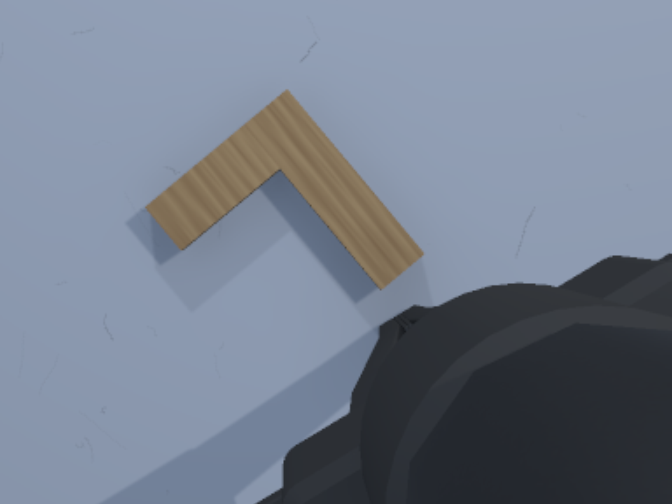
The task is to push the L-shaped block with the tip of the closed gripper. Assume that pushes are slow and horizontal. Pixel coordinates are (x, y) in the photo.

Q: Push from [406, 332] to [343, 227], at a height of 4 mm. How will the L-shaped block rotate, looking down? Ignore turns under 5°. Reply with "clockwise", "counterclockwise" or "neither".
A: counterclockwise
